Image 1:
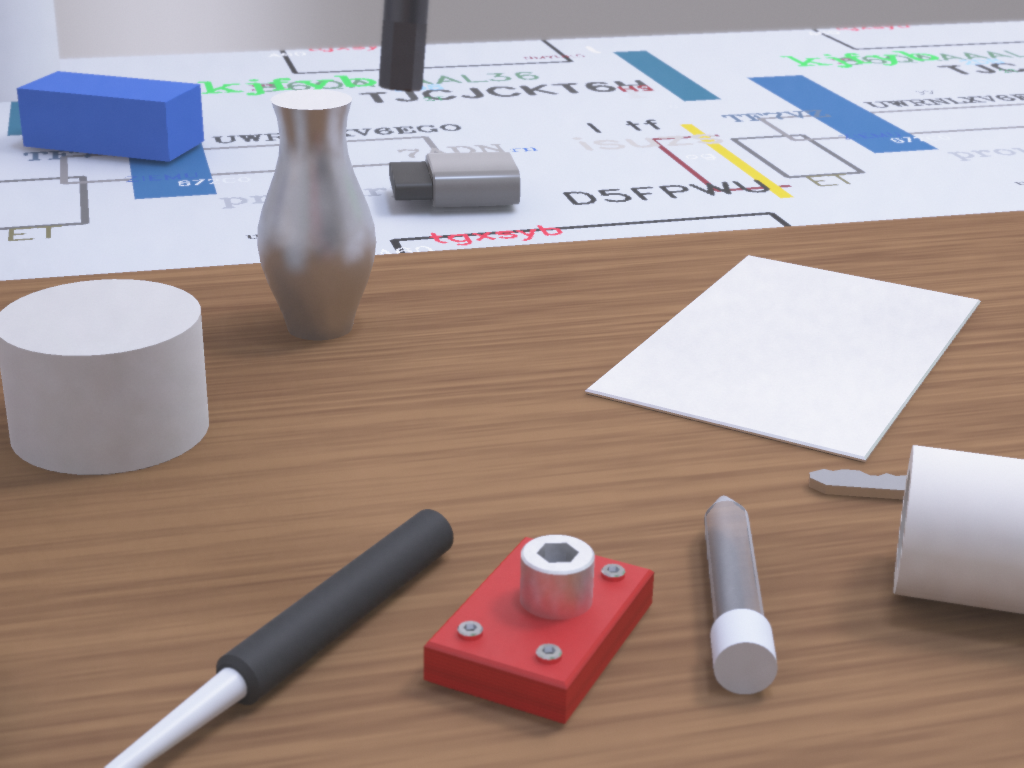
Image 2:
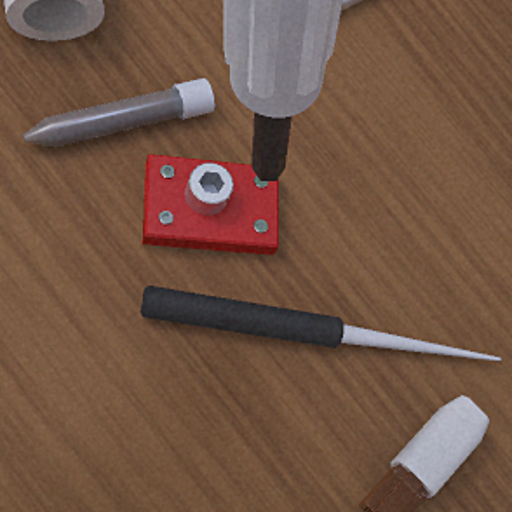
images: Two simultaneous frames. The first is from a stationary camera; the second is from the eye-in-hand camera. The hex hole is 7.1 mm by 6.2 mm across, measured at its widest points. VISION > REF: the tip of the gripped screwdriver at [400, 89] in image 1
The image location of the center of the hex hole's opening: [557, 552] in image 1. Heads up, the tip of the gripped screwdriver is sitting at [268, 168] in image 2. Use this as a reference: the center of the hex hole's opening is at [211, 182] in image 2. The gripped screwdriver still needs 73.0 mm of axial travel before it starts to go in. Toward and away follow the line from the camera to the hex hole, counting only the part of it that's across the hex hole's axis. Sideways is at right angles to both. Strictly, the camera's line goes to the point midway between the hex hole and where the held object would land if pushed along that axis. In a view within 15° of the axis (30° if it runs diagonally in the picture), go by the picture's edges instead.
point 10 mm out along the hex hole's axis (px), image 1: [559, 499]
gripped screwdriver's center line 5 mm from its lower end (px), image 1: [402, 55]
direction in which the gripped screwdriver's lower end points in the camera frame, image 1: [-0.09, 0.96, 0.27]
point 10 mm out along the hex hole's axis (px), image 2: [217, 167]
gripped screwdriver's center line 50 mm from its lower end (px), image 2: [280, 27]
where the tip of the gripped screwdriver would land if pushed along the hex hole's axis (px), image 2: [208, 282]
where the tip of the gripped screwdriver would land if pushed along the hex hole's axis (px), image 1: [405, 511]
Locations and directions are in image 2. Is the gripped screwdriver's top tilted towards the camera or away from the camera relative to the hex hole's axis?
towards
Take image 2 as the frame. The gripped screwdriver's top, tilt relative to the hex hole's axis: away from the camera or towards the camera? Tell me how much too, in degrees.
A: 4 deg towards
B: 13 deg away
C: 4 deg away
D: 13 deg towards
A
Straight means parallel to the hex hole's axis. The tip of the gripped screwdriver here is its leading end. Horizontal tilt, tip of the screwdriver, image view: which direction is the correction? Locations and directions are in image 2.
Left
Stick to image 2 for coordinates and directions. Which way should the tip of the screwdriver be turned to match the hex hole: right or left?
Left
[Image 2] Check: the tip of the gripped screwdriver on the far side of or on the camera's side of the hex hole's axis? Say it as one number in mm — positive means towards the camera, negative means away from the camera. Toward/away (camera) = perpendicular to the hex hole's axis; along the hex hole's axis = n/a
26.8
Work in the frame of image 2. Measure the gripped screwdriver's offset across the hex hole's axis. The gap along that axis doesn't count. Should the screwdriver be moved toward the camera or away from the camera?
away from the camera
